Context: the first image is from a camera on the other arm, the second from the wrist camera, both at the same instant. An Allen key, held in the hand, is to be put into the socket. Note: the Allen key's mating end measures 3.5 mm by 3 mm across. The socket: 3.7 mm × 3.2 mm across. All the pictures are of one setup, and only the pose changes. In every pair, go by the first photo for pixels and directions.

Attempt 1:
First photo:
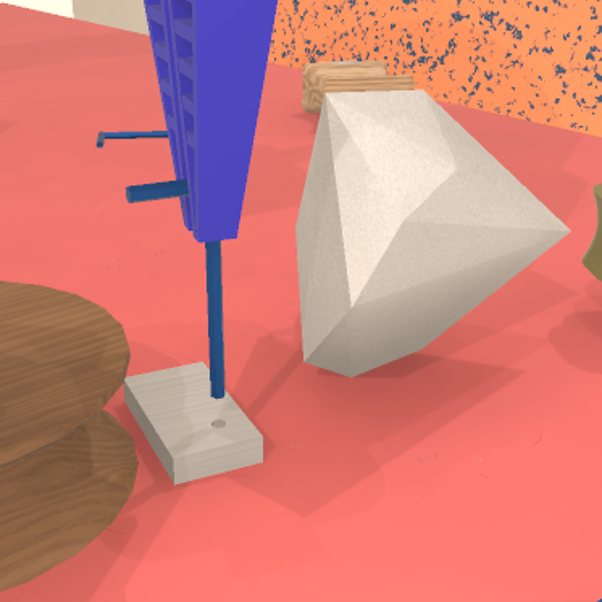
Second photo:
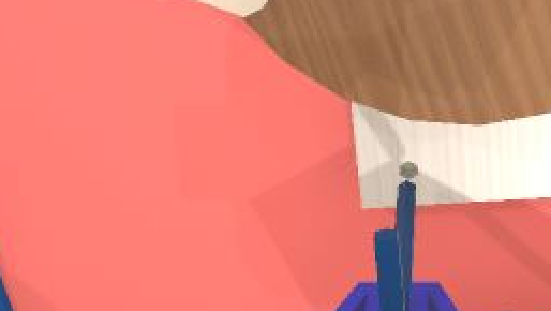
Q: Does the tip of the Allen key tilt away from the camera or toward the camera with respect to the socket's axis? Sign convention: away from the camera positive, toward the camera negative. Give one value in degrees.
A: 0
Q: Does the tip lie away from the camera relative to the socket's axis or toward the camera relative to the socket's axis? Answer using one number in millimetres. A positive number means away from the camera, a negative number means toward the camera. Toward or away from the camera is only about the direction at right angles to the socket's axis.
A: 0.0

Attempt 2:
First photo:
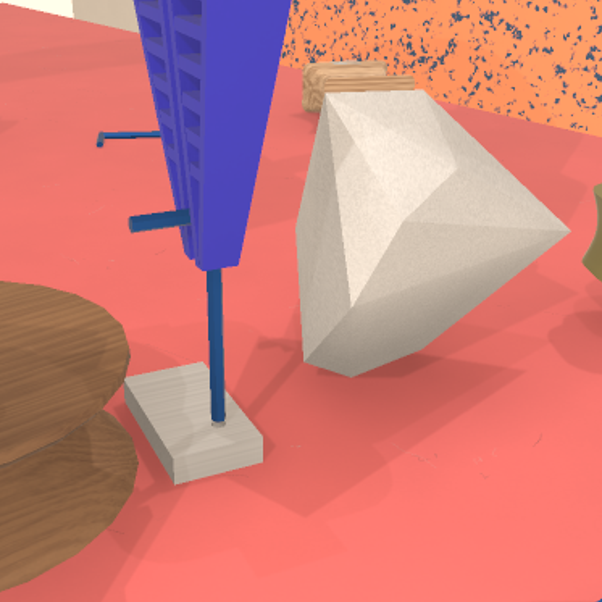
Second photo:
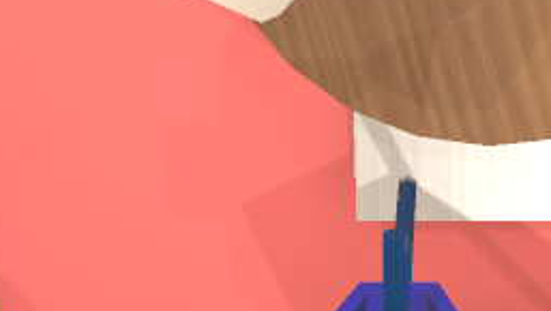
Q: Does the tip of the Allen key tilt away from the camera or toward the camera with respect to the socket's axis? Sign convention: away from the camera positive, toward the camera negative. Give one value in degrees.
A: 0
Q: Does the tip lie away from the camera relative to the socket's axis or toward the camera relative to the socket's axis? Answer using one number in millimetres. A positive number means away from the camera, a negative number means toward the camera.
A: 0.0

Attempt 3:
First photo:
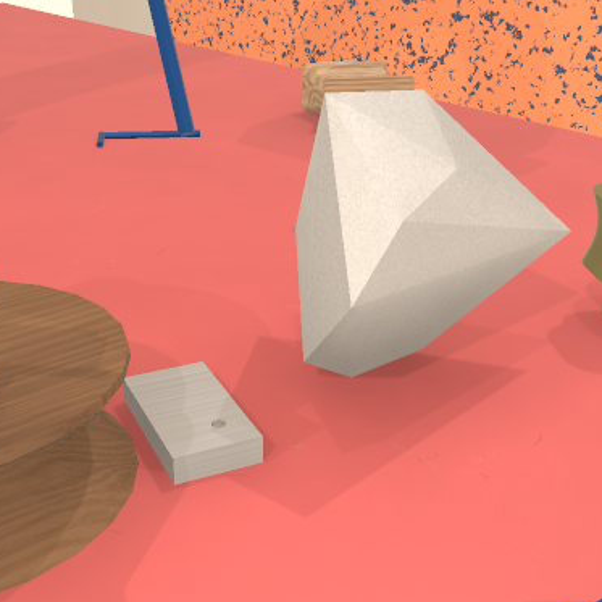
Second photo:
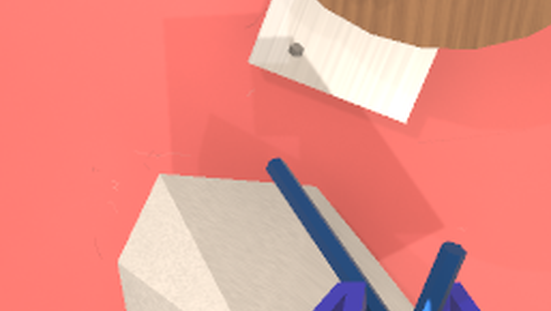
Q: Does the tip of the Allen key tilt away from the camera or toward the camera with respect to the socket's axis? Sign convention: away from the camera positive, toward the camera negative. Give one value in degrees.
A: -28
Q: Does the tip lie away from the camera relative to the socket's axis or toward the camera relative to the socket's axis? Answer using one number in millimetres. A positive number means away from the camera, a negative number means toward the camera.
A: +2.7

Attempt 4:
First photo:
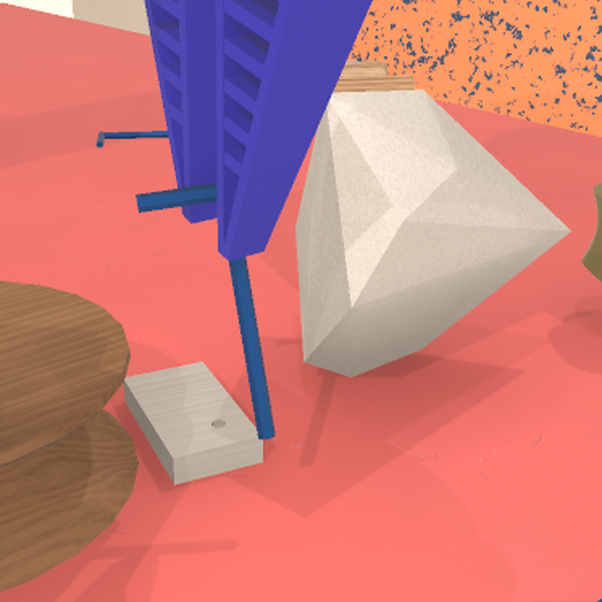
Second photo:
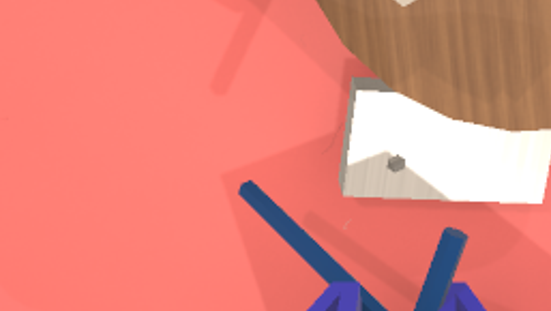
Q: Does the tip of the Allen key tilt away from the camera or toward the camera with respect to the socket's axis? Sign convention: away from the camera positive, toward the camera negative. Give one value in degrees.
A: -22
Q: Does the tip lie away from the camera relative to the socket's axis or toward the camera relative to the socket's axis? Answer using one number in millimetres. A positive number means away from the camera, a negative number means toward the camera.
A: -25.5

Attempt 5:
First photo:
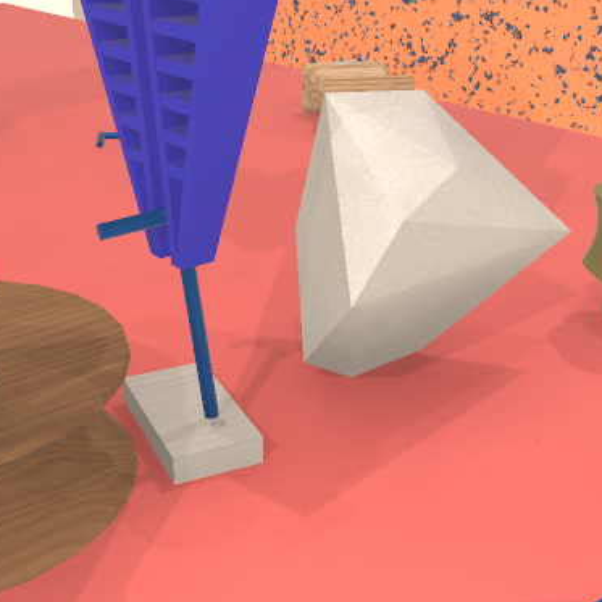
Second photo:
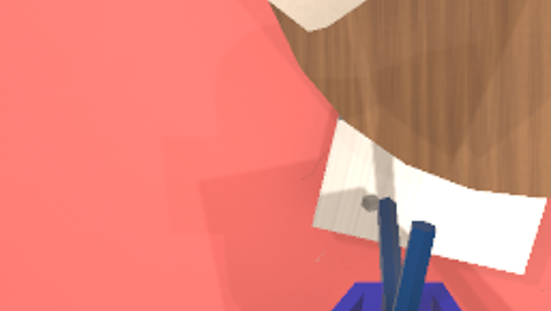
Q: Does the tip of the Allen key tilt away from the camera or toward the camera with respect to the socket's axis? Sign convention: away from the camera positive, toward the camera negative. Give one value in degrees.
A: -1
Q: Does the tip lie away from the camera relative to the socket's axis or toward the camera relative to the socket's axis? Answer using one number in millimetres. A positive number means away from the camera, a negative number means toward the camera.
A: +2.3

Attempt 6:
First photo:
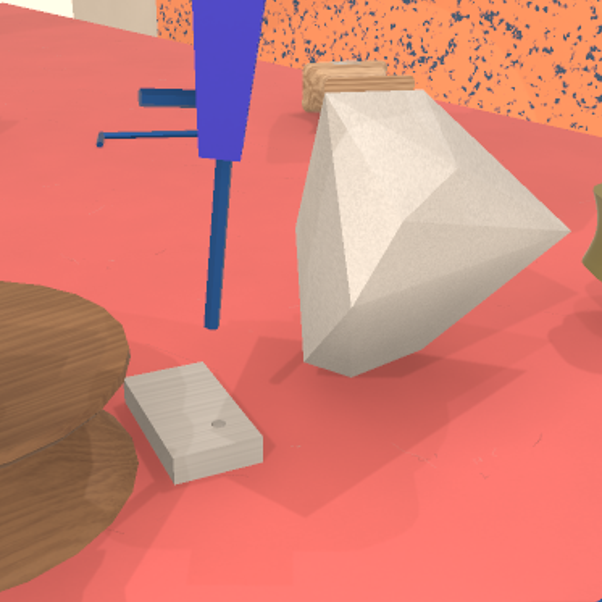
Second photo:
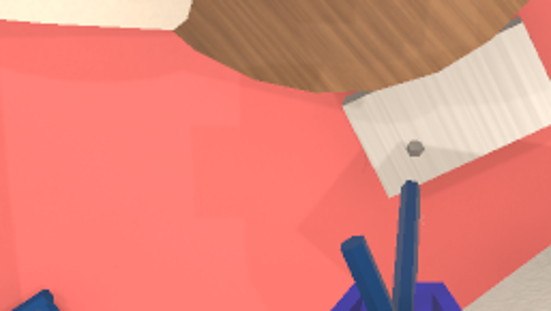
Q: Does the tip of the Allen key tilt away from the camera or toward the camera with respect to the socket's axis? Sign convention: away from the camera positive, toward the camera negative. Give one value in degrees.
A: +1
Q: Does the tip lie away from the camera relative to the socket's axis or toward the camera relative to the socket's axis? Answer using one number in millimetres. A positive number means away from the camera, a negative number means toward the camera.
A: -0.3
